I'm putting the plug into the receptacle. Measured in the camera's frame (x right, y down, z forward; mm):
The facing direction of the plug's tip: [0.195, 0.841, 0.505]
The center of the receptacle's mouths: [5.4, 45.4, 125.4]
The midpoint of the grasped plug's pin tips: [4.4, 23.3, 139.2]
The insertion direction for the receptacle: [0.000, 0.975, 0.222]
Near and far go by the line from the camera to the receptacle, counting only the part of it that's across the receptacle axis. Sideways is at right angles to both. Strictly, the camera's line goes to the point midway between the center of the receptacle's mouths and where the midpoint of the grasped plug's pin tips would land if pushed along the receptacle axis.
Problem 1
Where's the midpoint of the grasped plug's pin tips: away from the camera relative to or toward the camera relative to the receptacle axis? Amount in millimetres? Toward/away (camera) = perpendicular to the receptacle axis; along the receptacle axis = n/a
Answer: 18.3 mm away

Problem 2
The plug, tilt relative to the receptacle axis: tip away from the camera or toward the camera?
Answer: away

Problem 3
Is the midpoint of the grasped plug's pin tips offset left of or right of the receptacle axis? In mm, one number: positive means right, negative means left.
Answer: -1.7

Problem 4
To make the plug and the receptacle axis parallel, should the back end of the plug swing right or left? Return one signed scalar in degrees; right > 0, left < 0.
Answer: 11
